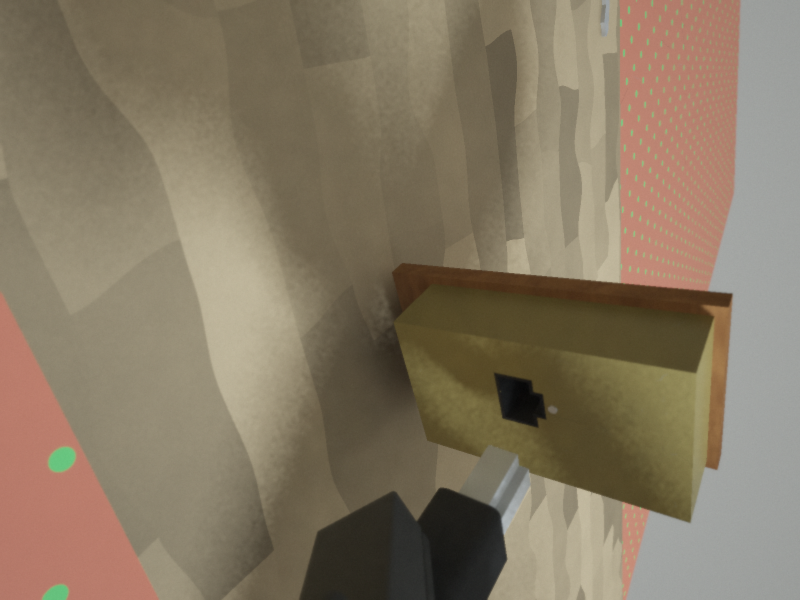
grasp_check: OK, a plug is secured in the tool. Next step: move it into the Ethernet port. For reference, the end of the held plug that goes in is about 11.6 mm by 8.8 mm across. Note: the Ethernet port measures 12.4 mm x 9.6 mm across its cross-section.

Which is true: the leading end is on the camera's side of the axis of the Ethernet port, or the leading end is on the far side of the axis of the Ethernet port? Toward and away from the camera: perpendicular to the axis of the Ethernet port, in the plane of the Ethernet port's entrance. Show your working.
Leading end at (505, 467), Ethernet port at (516, 400)
Gap along the axis ≈ 14.4 mm
Pushed straight in, it lands at (532, 422)
Its miss has a component of 10.6 px away from the camera
Scale that way ≈ 2.79 px/mm
Offset = 10.6 / 2.79 = 3.8 mm
So: Far side
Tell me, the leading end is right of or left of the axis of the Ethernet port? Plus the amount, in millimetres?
Right, 5.5 mm
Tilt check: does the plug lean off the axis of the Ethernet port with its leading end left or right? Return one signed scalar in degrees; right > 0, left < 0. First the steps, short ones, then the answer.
Leading end at (505, 467)
20 mm back along its center line: (461, 543)
If it were straight, that would be at (461, 543)
The difference has a component of 0.0 px right
At about 5.52 px/mm, that's 0.0 / 5.52 = 0.0 mm
Its rear end leans asin(0.0 / 20) = 0° that way
So: 0
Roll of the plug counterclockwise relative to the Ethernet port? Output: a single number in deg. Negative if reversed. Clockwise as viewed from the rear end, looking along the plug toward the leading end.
-3
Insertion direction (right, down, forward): [0.55, -0.52, 0.65]
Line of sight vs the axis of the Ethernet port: 49°
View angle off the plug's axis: 56°
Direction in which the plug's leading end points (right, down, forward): [0.55, -0.52, 0.65]
